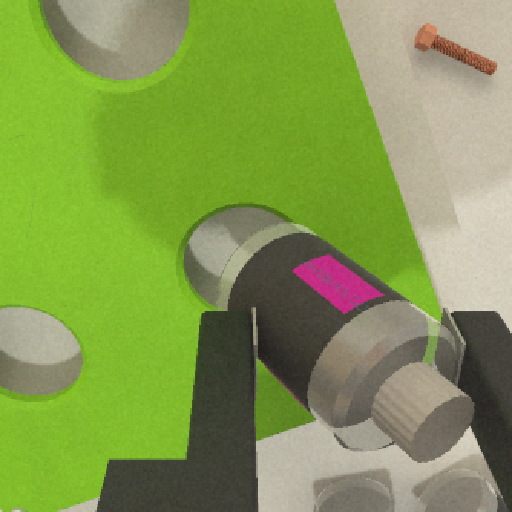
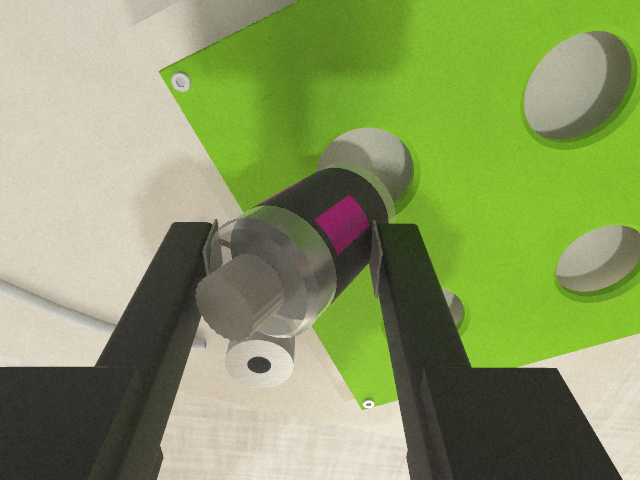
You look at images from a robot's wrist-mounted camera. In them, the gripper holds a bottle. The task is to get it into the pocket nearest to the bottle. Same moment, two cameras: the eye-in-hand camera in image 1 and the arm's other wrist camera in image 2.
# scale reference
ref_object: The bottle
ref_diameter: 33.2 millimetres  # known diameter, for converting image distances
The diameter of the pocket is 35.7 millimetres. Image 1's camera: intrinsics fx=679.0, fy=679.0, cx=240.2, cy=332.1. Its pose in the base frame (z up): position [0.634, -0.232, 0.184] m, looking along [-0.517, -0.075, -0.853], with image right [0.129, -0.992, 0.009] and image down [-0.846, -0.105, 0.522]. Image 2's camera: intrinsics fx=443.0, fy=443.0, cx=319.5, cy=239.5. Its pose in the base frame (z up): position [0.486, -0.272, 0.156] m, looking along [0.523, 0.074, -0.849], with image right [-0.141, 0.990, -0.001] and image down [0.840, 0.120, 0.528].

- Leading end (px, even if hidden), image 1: [268, 278]
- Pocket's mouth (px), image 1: [244, 268]
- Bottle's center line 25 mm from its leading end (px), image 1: [323, 325]
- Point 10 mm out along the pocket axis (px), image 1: [245, 284]
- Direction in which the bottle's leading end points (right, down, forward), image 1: [-0.50, -0.51, 0.70]
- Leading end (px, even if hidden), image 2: [351, 209]
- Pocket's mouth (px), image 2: [365, 177]
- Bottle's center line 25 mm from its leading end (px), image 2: [314, 238]
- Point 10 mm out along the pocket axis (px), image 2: [368, 189]
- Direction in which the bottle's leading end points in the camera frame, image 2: [0.49, -0.39, 0.78]
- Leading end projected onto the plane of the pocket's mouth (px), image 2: [348, 189]
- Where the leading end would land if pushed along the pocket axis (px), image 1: [265, 253]
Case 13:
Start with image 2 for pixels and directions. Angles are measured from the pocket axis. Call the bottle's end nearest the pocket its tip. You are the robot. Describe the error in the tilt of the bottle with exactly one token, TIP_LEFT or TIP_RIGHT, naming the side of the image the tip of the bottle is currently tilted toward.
TIP_RIGHT
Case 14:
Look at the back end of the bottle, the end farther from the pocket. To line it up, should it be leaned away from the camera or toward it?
Away
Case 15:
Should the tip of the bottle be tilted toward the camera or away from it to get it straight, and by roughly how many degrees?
Toward the camera, 11.0°
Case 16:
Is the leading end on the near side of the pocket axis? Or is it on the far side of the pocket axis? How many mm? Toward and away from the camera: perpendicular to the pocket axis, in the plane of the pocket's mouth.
3.5 mm to the far side
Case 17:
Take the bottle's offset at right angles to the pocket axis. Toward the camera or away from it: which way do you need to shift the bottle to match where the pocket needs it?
Toward
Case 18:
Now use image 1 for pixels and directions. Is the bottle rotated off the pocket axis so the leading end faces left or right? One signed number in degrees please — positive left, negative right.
28.8
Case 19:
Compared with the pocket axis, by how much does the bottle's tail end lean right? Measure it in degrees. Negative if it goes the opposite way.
28.8
